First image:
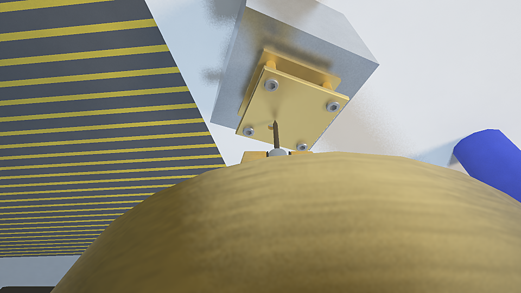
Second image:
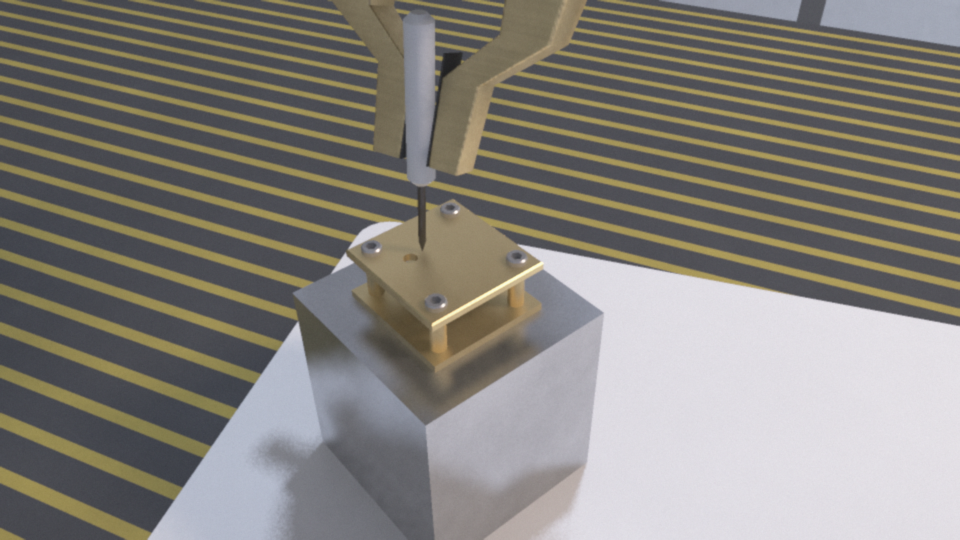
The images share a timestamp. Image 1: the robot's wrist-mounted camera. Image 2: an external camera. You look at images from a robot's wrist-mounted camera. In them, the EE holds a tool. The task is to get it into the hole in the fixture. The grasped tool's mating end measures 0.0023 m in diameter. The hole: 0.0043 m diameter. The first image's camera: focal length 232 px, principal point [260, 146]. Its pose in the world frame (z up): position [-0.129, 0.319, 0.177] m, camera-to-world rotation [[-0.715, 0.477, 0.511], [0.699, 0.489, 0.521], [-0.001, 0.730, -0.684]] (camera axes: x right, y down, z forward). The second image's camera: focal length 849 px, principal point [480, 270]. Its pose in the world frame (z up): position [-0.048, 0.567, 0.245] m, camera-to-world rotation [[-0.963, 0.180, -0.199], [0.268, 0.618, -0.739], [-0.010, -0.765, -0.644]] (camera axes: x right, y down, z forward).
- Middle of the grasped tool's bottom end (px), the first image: [274, 120]
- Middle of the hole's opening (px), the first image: [271, 126]
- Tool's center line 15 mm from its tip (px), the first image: [276, 140]
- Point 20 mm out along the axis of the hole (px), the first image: [273, 157]
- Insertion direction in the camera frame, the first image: [0.00, -0.73, 0.68]
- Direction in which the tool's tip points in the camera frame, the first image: [0.01, -0.67, 0.74]
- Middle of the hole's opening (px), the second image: [410, 258]
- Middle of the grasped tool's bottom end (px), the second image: [422, 250]
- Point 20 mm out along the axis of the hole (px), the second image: [405, 201]
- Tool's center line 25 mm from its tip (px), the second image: [421, 175]
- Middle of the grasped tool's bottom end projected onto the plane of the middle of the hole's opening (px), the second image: [422, 251]
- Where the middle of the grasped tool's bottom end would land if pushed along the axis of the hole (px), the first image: [274, 120]
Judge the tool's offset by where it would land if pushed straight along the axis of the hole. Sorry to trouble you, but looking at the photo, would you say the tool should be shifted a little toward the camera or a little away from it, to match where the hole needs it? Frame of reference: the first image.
away
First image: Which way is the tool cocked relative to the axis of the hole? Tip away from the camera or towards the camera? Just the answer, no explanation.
Away
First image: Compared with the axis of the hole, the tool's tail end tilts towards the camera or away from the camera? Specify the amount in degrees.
4.9 degrees towards
